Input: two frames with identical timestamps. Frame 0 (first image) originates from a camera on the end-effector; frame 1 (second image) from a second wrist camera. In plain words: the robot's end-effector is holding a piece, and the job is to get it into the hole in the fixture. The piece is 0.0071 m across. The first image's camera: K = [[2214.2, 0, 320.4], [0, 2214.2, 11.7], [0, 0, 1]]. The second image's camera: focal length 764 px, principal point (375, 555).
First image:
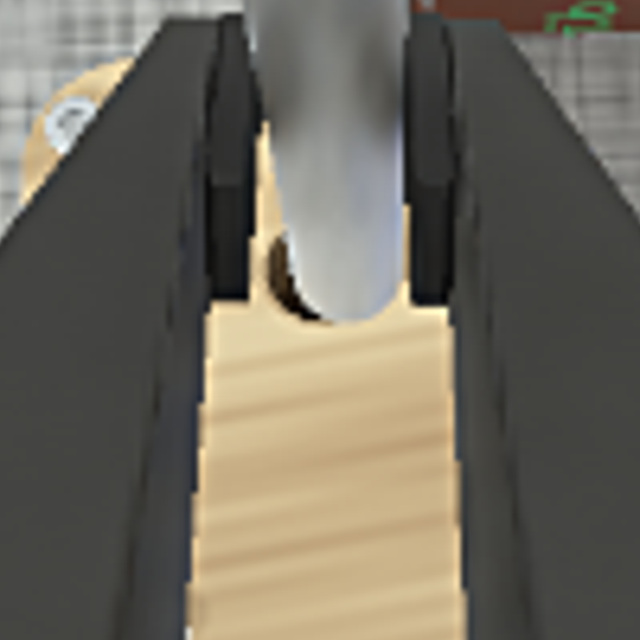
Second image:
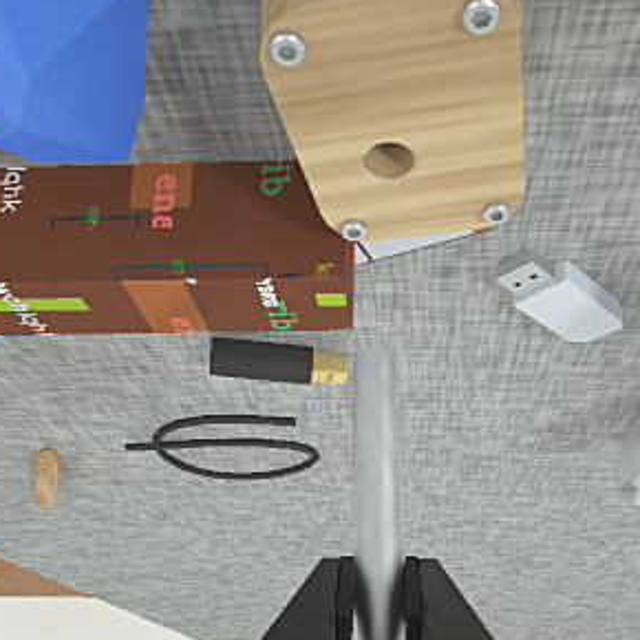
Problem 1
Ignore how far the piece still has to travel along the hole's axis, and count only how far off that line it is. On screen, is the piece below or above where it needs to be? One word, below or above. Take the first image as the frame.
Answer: below
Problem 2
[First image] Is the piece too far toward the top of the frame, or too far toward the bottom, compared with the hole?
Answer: Too far toward the bottom
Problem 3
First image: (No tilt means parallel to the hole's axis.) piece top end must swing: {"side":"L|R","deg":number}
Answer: {"side":"R","deg":2}
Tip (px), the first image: (347, 268)
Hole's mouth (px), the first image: (319, 266)
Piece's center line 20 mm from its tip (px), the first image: (339, 181)
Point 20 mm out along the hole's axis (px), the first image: (318, 204)
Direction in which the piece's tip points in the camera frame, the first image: [0.03, 0.35, 0.94]
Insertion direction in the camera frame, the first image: [0.00, 0.34, 0.94]
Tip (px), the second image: (374, 357)
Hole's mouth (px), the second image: (389, 164)
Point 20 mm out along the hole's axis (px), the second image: (388, 262)
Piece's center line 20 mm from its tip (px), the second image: (377, 481)
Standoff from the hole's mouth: 43.6 mm
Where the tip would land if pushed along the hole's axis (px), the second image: (377, 117)
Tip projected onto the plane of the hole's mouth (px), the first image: (342, 392)
